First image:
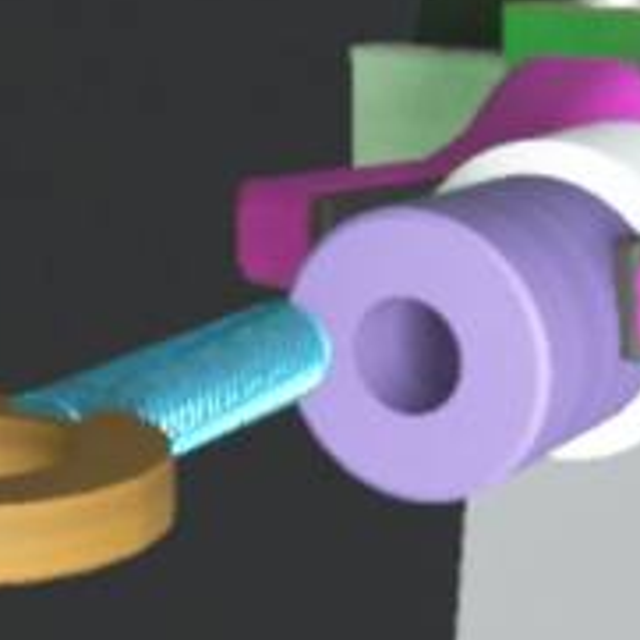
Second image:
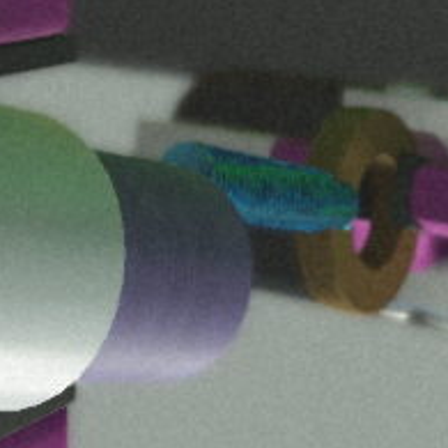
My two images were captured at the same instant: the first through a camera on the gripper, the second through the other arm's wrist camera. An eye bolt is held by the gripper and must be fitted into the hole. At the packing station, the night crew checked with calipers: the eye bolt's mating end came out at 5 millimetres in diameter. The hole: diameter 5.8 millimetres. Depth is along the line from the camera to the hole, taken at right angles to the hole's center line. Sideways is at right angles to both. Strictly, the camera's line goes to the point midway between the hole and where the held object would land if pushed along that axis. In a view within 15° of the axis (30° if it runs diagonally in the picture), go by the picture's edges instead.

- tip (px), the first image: [288, 348]
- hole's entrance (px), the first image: [407, 355]
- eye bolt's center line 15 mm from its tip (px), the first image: [127, 415]
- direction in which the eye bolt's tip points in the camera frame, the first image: [0.61, -0.04, 0.79]
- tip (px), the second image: [184, 176]
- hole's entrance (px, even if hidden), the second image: [164, 269]
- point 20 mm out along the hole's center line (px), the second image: [300, 281]
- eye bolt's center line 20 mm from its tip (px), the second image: [321, 201]
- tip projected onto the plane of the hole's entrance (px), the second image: [182, 175]
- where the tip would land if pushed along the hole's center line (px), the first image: [290, 348]

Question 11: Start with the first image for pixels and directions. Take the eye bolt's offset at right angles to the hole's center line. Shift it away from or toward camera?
Toward

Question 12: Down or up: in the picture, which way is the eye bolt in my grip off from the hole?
up

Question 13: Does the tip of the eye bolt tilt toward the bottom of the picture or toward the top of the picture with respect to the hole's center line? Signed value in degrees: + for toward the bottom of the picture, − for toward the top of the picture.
-1

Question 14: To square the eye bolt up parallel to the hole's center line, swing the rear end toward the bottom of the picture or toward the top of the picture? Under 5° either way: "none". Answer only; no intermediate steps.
none
